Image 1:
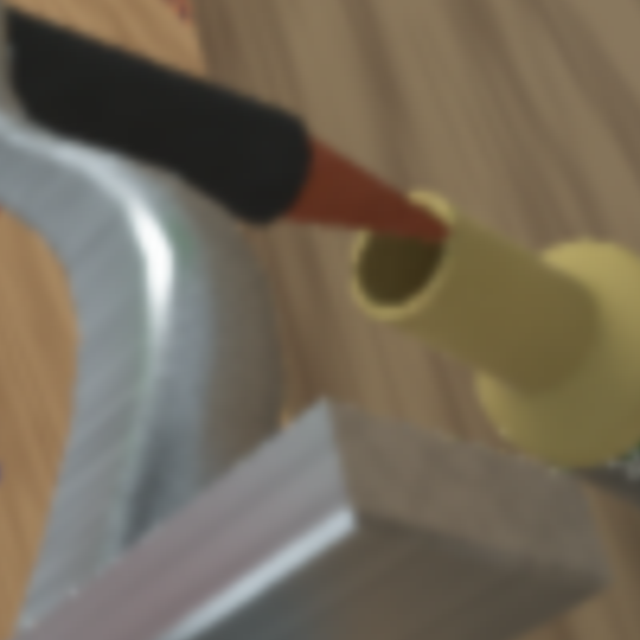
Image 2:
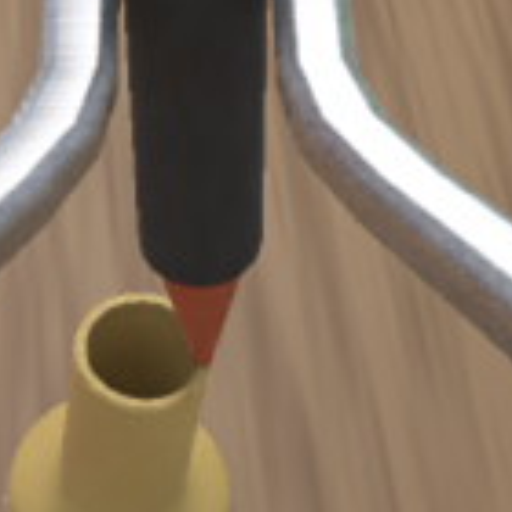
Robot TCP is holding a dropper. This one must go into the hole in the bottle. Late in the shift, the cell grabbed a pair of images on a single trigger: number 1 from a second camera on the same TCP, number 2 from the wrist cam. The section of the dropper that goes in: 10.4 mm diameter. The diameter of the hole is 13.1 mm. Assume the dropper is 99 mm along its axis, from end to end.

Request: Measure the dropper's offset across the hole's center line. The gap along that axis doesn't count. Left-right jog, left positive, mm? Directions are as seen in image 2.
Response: 7 mm
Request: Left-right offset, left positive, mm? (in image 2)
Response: -7 mm
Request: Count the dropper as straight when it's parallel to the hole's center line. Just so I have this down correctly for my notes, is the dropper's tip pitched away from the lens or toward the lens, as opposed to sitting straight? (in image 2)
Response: Away
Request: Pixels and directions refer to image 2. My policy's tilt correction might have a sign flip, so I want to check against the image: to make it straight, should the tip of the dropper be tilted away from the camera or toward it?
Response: The tip should be tilted toward the camera.
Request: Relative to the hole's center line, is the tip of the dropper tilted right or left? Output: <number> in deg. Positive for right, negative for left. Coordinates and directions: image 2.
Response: +7
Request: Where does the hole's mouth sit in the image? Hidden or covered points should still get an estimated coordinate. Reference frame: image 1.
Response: (399, 254)
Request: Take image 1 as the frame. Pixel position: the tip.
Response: (445, 231)
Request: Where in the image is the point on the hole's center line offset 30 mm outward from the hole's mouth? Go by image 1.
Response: (204, 147)
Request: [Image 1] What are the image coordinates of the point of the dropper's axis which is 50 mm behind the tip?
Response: (61, 92)
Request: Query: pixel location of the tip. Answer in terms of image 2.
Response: (202, 359)
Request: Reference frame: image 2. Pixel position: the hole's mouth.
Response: (143, 349)
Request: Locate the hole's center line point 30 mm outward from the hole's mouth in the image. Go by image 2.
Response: (171, 177)
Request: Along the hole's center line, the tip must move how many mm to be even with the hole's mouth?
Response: 0 mm
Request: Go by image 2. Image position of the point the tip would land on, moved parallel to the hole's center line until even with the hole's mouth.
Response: (202, 361)
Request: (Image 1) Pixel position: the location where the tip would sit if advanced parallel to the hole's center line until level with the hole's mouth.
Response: (447, 232)
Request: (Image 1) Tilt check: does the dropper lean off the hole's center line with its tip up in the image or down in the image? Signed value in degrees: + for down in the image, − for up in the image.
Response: -8
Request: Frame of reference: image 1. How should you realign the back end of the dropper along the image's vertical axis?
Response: Tilt it up
